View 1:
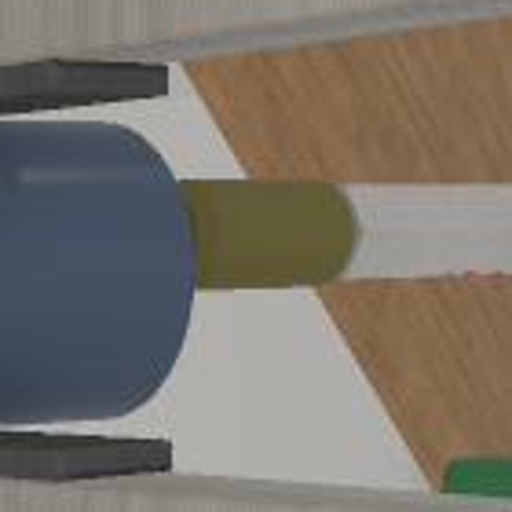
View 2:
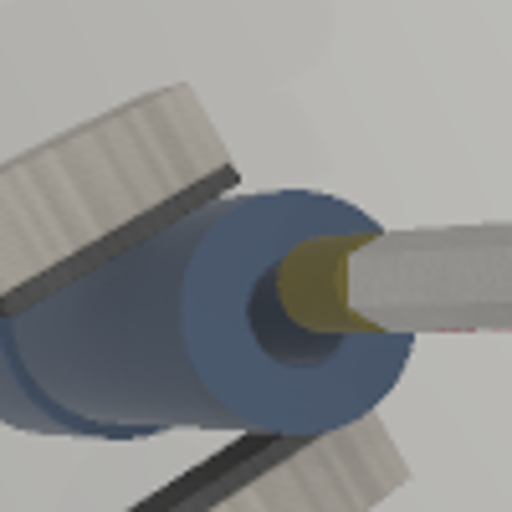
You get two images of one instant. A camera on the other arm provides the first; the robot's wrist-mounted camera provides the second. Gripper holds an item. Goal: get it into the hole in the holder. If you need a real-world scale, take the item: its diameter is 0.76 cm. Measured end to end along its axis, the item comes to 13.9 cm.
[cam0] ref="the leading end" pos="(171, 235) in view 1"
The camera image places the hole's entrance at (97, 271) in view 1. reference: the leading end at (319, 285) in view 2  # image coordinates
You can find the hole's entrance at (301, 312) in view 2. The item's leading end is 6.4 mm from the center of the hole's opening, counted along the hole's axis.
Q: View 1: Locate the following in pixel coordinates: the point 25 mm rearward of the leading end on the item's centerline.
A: (440, 231)
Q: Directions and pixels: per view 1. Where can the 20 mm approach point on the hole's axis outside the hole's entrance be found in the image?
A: (324, 265)
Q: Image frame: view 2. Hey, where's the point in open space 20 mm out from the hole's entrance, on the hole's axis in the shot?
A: (399, 310)
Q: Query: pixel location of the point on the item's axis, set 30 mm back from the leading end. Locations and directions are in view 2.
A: (478, 277)
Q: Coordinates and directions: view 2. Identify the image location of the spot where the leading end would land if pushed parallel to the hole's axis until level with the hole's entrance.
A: (289, 286)
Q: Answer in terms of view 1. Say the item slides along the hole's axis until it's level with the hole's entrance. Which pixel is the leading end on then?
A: (94, 237)
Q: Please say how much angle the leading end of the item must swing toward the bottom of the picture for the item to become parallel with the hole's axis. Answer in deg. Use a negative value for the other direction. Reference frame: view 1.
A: 0
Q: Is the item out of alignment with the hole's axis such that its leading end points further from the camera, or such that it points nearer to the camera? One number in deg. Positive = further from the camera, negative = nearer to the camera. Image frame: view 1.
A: 0
